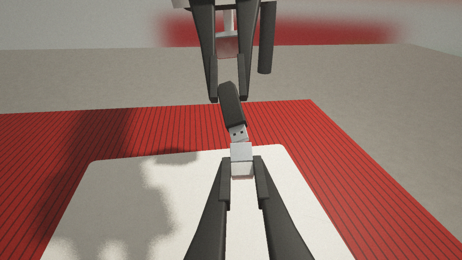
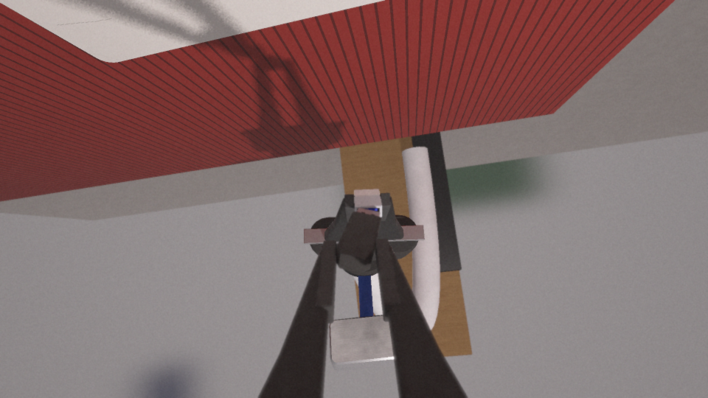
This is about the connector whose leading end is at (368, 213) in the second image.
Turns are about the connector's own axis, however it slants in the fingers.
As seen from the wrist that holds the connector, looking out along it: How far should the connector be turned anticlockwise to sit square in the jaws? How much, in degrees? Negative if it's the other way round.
11
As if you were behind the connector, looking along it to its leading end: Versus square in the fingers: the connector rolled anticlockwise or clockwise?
Clockwise
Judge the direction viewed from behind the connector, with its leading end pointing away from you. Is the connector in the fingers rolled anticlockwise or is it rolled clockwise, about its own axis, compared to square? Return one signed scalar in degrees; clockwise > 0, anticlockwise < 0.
11
